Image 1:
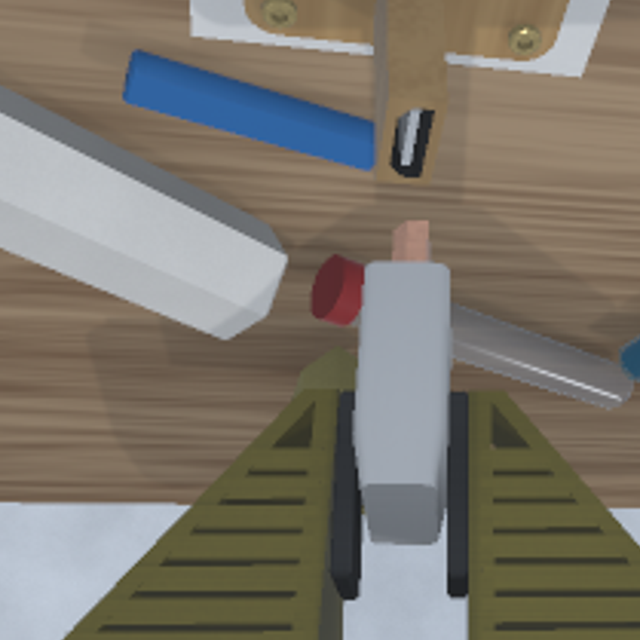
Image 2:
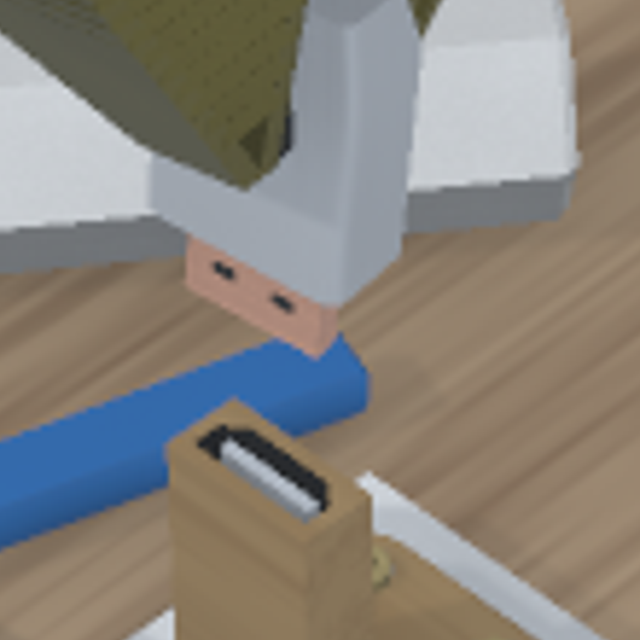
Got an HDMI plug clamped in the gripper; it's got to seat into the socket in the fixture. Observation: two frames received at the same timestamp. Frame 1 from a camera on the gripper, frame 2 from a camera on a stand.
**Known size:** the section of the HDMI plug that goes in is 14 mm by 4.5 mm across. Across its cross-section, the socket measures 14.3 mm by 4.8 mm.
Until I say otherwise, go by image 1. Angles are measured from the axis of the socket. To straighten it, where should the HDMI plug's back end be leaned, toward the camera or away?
It should be leaned away from the camera.
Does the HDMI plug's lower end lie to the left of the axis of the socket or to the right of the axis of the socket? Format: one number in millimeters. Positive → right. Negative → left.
-0.1
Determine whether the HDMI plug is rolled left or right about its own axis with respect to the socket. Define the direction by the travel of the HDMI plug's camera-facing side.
left
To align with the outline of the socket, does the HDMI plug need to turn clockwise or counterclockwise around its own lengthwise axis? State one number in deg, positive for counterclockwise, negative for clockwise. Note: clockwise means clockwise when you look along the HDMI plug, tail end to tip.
-9.8
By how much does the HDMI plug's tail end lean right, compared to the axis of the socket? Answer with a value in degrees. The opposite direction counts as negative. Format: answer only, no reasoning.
-3.4
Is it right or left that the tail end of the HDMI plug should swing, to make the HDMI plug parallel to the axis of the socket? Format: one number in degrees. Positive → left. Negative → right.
-3.4
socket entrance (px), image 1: (410, 144)
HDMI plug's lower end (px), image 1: (413, 253)
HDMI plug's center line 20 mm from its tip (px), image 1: (407, 382)
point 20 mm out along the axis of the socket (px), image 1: (413, 263)
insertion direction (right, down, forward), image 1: [-0.06, -0.90, 0.44]
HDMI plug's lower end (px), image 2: (266, 310)
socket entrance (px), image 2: (269, 469)
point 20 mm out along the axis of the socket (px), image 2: (264, 297)
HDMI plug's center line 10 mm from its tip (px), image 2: (274, 222)
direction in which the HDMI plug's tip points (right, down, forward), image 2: [-0.14, 0.83, 0.55]
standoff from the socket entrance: 18.5 mm
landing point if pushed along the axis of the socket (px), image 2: (270, 469)
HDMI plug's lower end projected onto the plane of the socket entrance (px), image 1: (409, 143)
